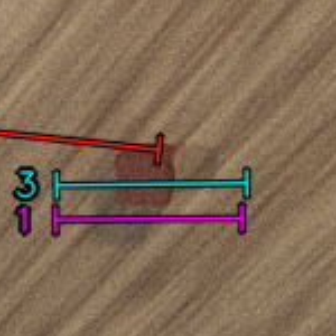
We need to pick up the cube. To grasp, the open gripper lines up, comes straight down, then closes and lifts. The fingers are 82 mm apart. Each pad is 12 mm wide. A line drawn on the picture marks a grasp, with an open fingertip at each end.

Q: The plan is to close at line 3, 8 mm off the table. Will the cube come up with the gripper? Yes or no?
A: Yes
